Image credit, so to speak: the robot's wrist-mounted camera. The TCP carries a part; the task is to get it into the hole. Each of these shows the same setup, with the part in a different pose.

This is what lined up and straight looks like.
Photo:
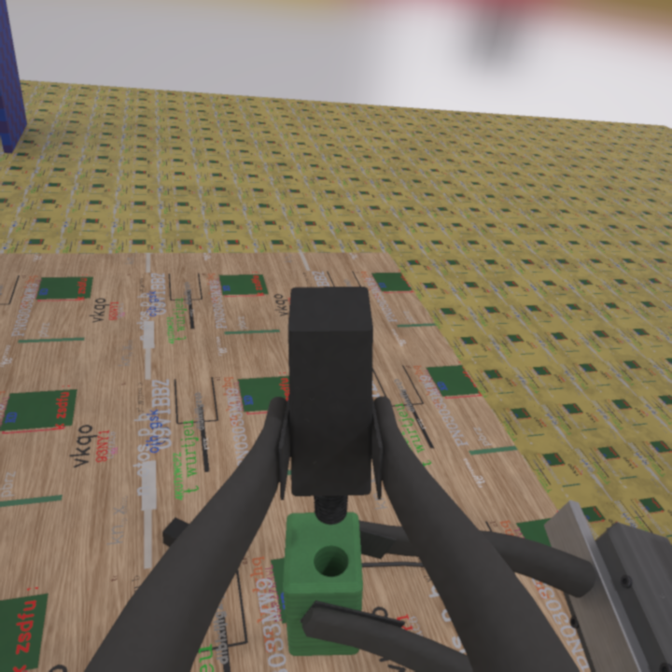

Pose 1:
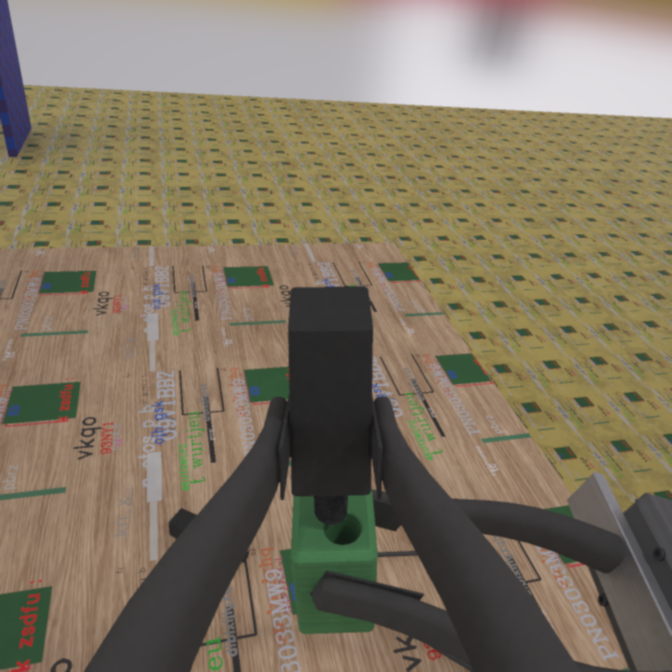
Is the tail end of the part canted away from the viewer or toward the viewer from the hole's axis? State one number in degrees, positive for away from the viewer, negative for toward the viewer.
0
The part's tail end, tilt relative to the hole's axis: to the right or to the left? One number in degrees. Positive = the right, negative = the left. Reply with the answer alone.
1
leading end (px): (330, 511)

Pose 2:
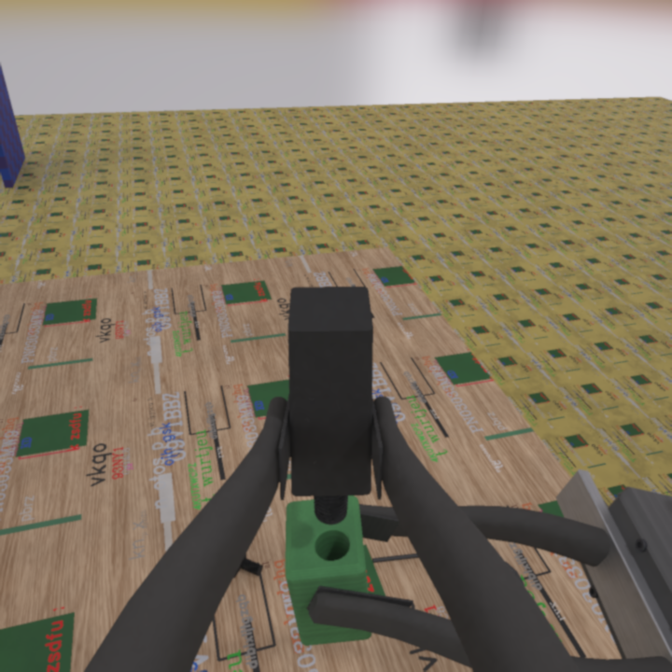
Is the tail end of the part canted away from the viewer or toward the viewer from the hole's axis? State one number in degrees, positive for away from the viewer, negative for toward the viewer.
-1
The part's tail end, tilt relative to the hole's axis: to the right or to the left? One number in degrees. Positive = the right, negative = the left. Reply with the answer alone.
5
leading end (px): (330, 511)
